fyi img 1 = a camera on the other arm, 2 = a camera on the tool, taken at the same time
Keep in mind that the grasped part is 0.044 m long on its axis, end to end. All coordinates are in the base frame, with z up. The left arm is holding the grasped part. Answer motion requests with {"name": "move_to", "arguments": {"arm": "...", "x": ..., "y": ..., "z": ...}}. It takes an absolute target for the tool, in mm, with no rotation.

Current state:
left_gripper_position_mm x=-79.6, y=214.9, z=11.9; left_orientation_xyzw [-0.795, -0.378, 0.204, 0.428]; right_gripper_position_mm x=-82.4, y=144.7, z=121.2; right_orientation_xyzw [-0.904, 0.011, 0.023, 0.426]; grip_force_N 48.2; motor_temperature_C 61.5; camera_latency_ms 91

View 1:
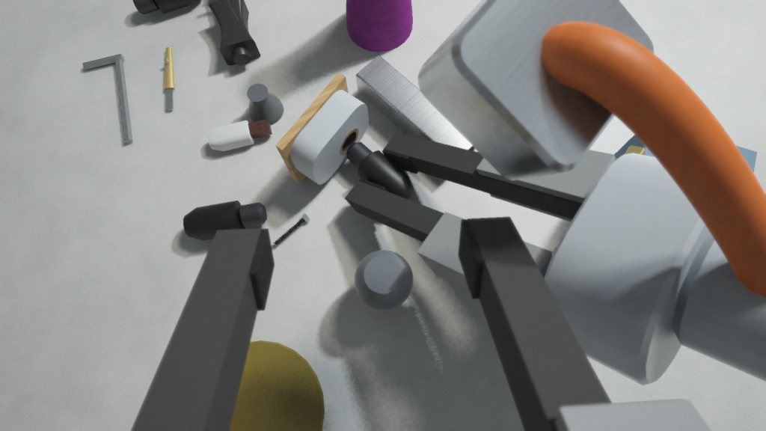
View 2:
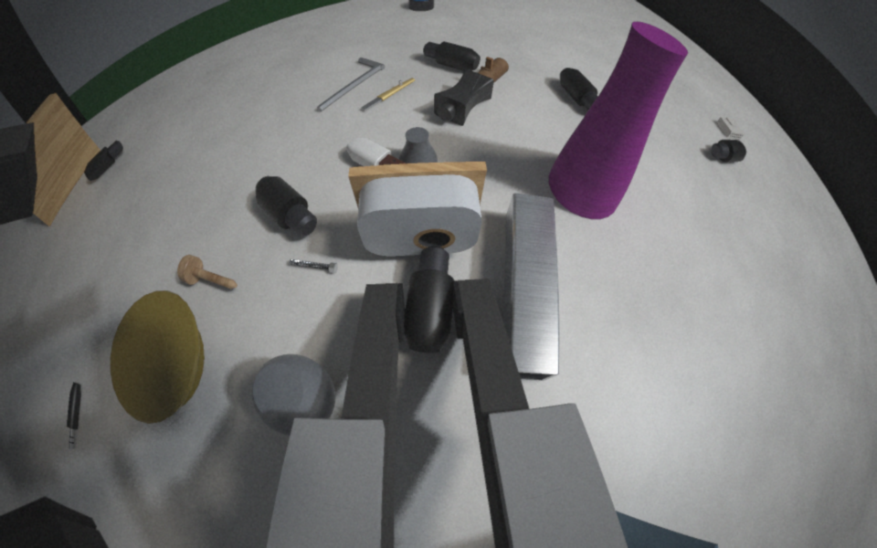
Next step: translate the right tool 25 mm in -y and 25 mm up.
{"name": "move_to", "arguments": {"arm": "right", "x": -82.4, "y": 119.7, "z": 146.2}}
